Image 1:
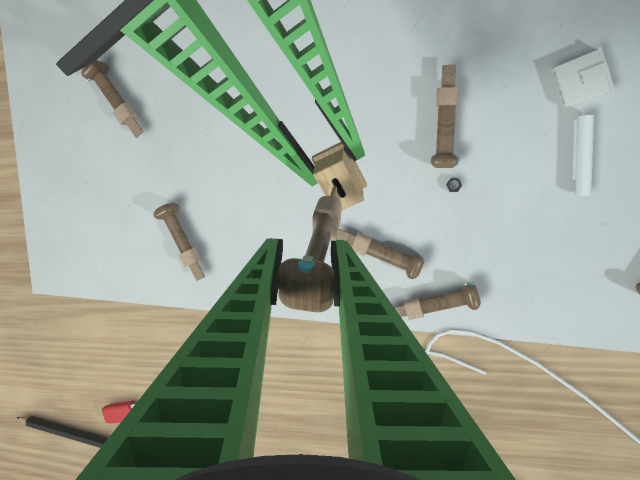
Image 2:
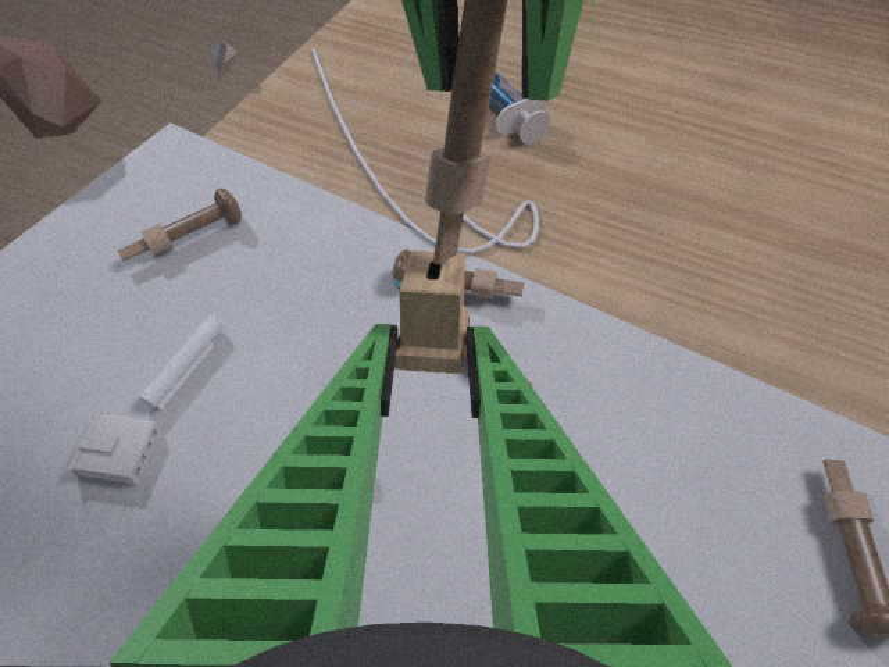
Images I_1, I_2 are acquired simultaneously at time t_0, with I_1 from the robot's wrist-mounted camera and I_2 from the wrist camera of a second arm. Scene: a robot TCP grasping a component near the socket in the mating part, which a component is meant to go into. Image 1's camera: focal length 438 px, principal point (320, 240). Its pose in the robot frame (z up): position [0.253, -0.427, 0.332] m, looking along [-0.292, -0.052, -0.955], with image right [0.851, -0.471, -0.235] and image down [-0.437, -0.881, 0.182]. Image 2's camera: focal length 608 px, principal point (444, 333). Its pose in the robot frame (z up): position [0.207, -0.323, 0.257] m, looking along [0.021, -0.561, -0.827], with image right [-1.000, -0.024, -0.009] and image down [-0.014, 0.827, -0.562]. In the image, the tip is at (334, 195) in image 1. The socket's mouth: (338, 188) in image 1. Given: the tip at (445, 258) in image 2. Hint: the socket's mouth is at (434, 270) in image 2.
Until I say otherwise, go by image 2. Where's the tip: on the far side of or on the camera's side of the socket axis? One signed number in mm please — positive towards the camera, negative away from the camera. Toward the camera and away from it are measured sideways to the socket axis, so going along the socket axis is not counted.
-0.8

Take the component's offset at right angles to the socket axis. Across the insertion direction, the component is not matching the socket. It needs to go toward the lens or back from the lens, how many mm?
Toward the lens, 0.8 mm.

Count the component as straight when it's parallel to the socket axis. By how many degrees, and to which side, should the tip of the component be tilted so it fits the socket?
7° to the right

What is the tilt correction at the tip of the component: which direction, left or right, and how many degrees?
Right, 7°

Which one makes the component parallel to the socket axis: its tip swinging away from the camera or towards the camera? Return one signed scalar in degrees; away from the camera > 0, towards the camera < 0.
-1

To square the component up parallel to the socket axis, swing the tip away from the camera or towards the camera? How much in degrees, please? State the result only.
Towards, 1 degree

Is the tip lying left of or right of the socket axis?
Right

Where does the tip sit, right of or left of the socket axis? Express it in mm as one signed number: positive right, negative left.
+2.6

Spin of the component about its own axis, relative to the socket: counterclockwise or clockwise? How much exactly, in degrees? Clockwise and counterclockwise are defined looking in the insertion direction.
Clockwise, 30 degrees

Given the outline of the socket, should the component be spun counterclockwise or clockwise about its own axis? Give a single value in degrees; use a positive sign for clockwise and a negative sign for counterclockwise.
-30
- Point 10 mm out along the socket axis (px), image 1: (338, 197)
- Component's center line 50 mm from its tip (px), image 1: (313, 261)
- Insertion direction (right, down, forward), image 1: [0.06, -0.51, 0.86]
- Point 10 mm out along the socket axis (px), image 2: (434, 233)
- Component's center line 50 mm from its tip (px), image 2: (480, 39)
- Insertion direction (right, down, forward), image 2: [-0.02, 0.83, 0.56]
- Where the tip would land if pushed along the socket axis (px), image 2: (444, 269)
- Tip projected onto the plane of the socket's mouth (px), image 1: (334, 192)
